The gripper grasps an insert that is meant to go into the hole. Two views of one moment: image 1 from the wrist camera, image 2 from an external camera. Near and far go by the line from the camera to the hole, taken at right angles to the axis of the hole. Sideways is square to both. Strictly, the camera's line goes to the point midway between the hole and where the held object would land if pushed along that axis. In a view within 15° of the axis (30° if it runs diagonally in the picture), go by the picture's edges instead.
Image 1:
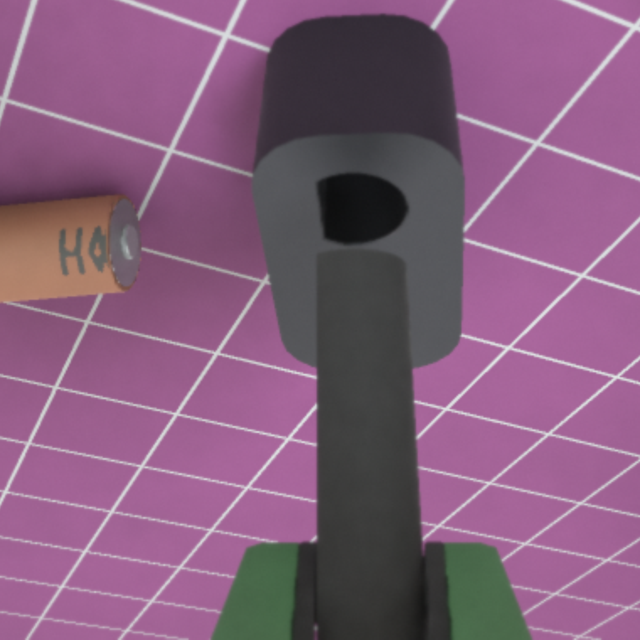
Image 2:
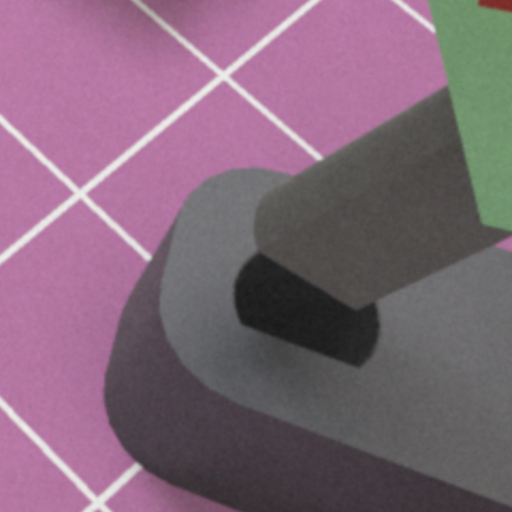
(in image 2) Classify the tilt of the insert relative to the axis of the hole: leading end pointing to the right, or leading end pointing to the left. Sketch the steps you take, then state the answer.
Leading end at [315, 247]
20 mm back along its center line: [433, 184]
If it were straight, that would be at [378, 162]
The difference has a component of 56.8 px to the right
At about 10.47 px/mm, that's 56.8 / 10.47 = 5.4 mm
Its rear end leans asin(5.4 / 20) = 16° that way, so its leading end points to the left
Final answer: Left
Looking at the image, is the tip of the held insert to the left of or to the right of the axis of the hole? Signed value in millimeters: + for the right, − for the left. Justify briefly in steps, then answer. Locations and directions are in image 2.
Leading end at [315, 247], hole at [307, 308]
Gap along the axis ≈ 13.4 mm
Pushed straight in, it lands at [277, 297]
Its miss has a component of 29.8 px to the left
Scale that way ≈ 9.17 px/mm
Offset = 29.8 / 9.17 = 3.2 mm
Final answer: -3.2
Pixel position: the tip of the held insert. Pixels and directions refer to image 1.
[350, 268]
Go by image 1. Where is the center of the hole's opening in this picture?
[353, 210]
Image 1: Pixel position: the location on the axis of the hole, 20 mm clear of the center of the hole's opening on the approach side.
[352, 324]
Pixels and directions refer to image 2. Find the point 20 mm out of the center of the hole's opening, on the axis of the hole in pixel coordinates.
[367, 232]
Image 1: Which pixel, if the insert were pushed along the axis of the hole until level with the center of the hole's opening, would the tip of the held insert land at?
[351, 195]
